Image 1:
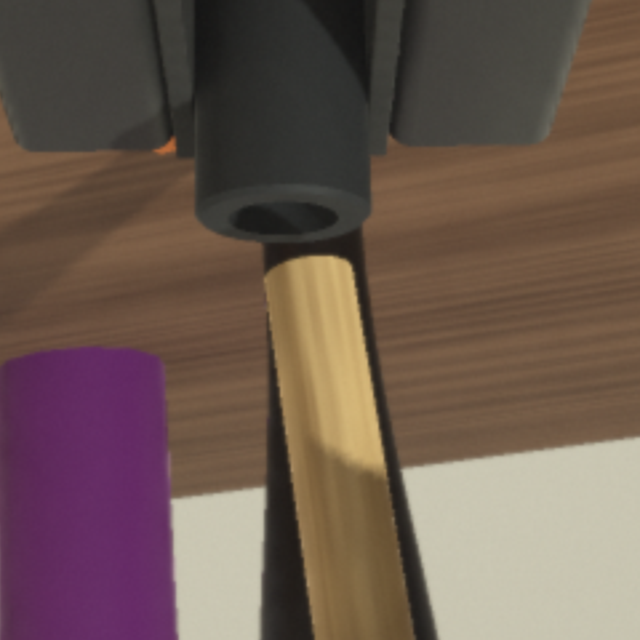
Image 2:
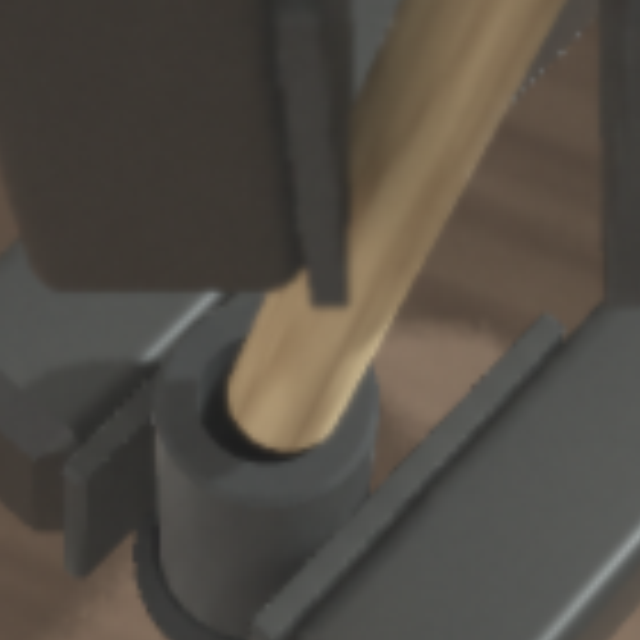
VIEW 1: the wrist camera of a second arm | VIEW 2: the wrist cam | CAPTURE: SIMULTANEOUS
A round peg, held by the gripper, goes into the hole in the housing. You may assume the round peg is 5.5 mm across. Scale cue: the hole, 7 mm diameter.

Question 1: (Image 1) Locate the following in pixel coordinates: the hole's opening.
(283, 218)
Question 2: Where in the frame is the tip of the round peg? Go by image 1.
(308, 274)
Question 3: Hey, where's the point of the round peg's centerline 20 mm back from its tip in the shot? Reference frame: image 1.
(358, 598)
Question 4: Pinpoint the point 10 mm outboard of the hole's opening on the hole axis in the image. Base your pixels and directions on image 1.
(286, 376)
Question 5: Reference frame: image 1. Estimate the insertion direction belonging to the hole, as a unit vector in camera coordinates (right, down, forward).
[0.00, -0.92, 0.39]
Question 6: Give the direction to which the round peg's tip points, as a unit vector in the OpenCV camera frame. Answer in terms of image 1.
[-0.12, -0.85, 0.51]
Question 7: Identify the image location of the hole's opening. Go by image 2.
(267, 397)
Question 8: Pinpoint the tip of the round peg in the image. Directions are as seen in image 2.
(284, 396)
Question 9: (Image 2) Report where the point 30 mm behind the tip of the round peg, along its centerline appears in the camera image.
(430, 102)
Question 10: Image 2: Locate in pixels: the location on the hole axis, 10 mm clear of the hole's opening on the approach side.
(270, 316)
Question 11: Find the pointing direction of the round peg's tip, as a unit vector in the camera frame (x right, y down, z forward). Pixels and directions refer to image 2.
[-0.23, 0.45, 0.86]
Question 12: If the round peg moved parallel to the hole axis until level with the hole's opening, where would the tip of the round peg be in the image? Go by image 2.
(283, 423)
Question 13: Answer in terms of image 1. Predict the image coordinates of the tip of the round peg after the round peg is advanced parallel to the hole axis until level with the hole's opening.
(306, 221)
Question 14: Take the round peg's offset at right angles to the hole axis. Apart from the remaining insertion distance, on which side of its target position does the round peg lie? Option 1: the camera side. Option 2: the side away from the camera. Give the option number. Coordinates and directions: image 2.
1
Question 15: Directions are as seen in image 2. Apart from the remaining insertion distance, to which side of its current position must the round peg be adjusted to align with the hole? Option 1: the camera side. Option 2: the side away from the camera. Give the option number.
2
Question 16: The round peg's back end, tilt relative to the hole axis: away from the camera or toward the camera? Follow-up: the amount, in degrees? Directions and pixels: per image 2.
Away, 1.5°
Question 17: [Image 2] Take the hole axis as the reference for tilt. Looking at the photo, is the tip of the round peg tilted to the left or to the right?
To the left.
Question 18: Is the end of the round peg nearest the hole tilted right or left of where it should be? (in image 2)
left
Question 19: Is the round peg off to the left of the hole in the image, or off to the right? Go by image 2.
It's off to the right.
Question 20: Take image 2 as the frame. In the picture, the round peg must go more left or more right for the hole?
More left
